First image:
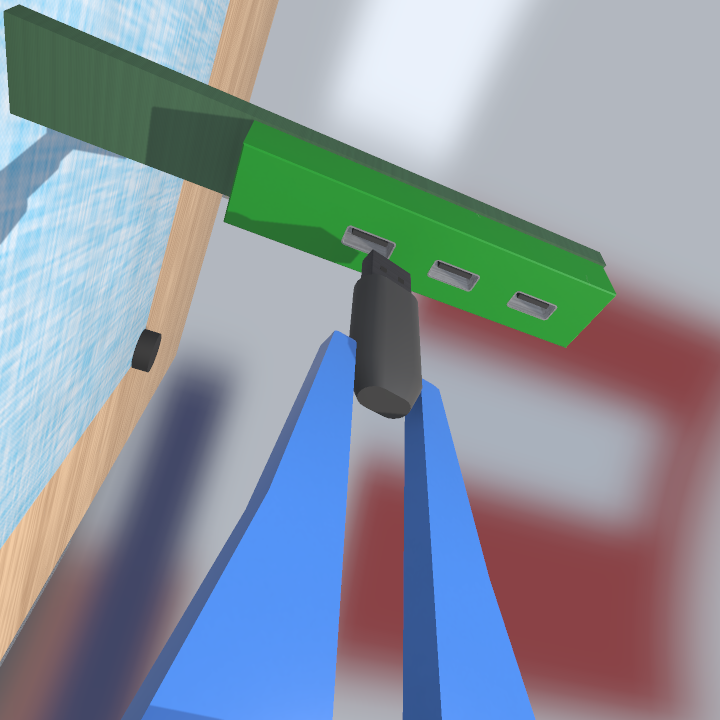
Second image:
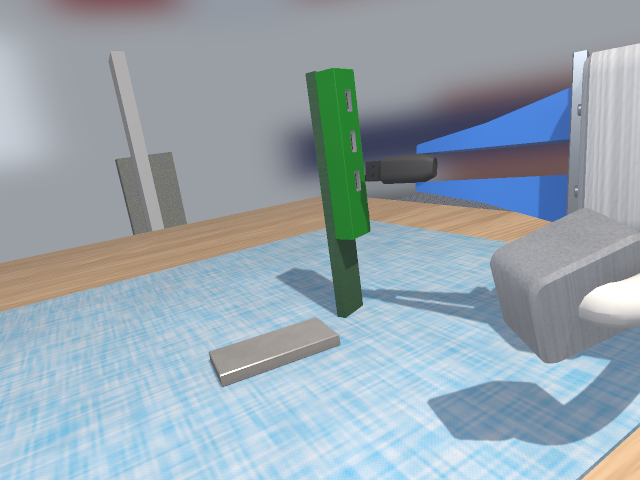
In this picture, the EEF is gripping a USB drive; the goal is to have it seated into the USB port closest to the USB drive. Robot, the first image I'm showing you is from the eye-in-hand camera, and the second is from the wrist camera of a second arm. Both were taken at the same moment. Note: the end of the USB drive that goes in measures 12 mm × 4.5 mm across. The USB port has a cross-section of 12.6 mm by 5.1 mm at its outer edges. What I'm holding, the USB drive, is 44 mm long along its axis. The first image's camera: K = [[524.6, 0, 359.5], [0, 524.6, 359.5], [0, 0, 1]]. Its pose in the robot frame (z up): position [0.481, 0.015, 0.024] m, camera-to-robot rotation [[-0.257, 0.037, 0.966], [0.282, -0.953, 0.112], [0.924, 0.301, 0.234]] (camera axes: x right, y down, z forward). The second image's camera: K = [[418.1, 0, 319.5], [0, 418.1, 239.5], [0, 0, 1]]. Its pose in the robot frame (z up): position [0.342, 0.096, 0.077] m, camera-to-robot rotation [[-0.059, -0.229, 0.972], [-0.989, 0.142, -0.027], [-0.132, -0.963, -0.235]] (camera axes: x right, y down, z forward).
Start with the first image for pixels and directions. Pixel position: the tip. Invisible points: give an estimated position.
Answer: [386, 267]
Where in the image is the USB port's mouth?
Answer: [368, 243]
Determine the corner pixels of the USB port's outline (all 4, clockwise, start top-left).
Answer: [349, 226], [395, 244], [386, 259], [342, 242]
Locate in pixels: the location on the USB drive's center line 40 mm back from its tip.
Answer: [384, 385]
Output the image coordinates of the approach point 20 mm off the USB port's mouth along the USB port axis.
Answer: [365, 290]
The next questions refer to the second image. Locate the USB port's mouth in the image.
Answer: [357, 180]
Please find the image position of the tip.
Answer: [367, 171]
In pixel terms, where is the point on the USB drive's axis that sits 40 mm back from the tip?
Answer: [427, 167]
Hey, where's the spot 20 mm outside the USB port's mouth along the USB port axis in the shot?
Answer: [385, 179]
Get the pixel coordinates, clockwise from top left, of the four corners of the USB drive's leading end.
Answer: [365, 161], [369, 162], [368, 181], [364, 181]
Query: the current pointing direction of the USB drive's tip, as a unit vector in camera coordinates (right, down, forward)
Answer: [-0.79, -0.04, 0.61]
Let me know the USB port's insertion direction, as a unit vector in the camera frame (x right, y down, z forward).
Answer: [-0.79, -0.04, 0.61]
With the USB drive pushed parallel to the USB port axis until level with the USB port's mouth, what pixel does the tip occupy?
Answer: [357, 172]
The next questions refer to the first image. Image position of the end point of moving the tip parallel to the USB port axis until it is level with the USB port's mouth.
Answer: [387, 251]
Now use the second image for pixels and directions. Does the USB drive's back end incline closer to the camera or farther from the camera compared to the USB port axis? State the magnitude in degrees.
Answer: 0.0 deg
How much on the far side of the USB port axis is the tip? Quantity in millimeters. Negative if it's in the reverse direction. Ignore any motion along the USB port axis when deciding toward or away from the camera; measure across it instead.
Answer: -0.4
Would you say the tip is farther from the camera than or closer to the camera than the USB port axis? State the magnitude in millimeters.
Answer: closer, 0.4 mm
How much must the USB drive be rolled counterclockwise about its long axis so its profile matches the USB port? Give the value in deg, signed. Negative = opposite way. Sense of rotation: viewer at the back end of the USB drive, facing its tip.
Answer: 13.8
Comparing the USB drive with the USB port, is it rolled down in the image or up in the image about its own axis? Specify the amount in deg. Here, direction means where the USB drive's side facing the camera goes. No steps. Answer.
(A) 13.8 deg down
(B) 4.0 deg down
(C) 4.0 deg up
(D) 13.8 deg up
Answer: D
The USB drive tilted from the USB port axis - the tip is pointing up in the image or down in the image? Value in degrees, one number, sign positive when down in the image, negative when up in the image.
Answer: 0.0
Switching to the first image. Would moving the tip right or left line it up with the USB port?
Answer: left
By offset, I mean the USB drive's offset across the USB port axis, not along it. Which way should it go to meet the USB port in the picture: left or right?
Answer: Left
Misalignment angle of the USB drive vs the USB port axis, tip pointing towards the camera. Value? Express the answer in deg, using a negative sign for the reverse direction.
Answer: 0.0
